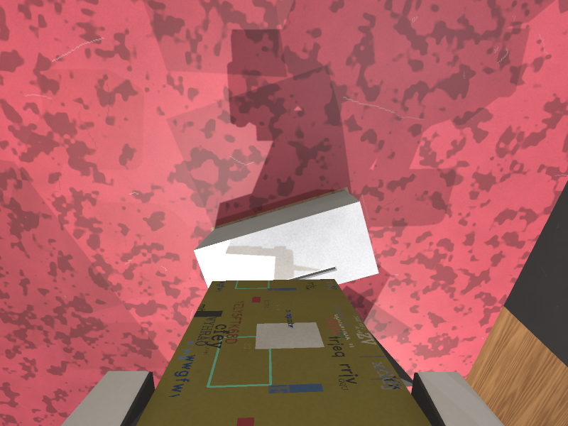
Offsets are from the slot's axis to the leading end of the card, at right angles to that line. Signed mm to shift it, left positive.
-3.7 mm
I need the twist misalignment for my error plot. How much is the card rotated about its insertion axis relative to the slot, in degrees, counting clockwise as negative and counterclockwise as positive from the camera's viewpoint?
-17.4°
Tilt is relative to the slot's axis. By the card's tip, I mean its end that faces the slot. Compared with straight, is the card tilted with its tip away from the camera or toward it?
It's tilted with its tip away from the camera.
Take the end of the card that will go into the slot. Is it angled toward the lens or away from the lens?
Away from the lens
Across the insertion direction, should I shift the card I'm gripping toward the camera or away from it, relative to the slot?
I should shift it away from the camera.
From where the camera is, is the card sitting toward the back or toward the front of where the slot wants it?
front
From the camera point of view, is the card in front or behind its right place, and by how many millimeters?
In front, 7.2 mm
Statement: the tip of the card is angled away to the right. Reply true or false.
false
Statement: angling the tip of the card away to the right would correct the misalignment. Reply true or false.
true
